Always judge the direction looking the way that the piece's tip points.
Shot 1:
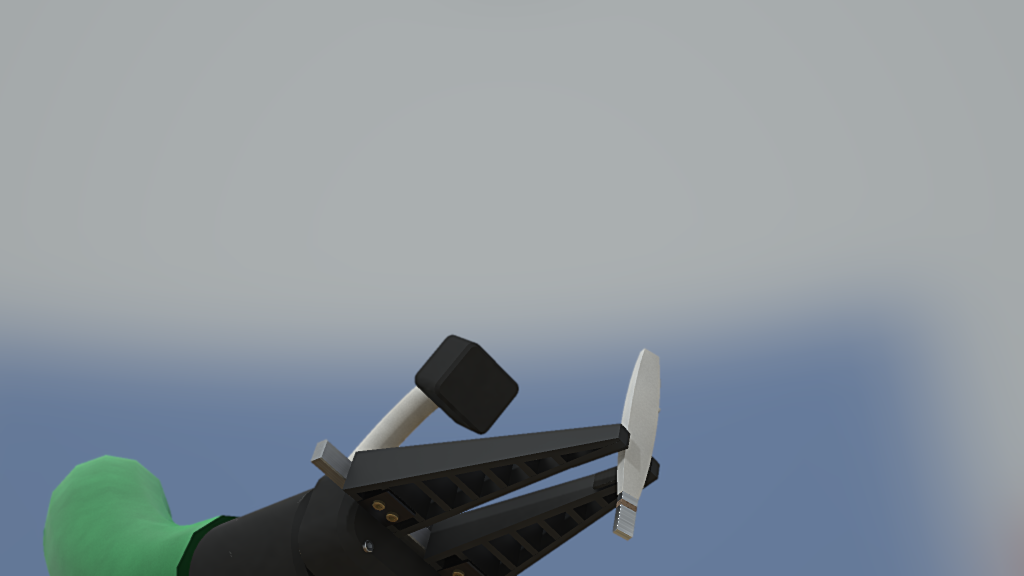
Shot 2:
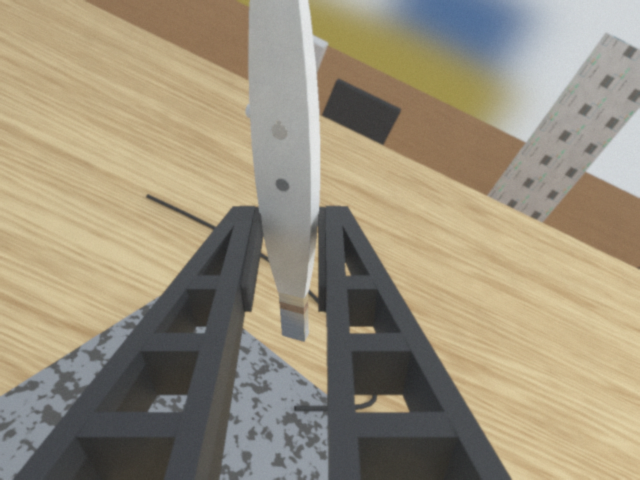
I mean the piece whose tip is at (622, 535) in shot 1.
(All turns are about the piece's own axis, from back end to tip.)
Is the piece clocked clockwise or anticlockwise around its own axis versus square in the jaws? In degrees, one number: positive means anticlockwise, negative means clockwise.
-19
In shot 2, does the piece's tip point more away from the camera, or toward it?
Away
